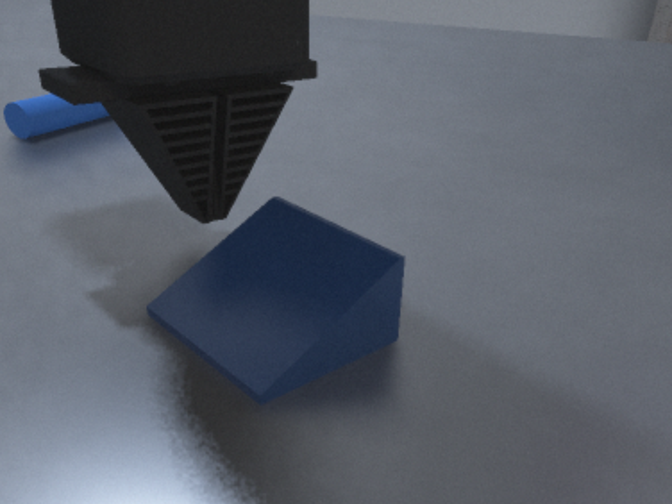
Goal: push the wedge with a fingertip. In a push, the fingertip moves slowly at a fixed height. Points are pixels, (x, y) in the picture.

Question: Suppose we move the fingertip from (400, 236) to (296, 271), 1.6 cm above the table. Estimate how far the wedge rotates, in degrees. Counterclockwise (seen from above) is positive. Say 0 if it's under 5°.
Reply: 0
